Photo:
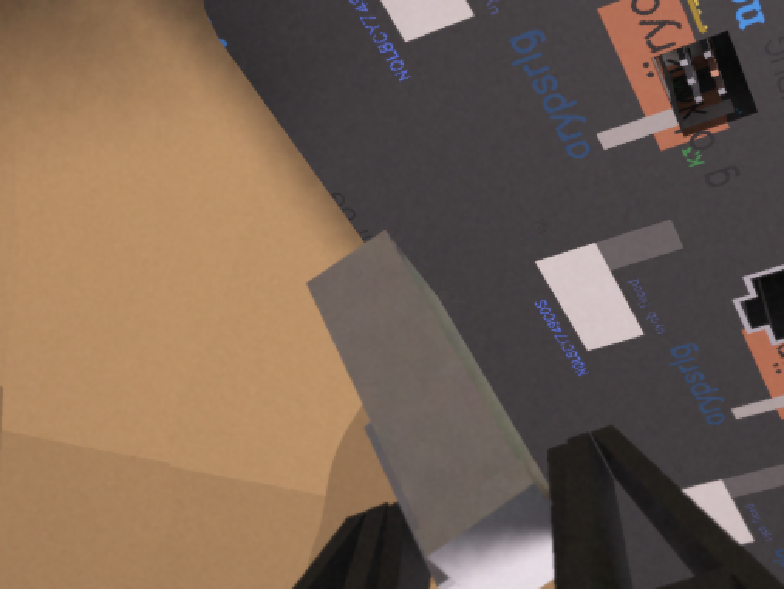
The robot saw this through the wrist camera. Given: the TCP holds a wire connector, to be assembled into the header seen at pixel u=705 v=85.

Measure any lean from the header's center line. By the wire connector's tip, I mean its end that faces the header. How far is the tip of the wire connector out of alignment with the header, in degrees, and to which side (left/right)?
25 degrees, left
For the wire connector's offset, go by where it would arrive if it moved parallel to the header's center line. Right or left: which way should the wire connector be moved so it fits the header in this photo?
right
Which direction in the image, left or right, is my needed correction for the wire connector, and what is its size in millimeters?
Right, 31 mm
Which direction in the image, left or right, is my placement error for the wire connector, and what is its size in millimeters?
Left, 31 mm
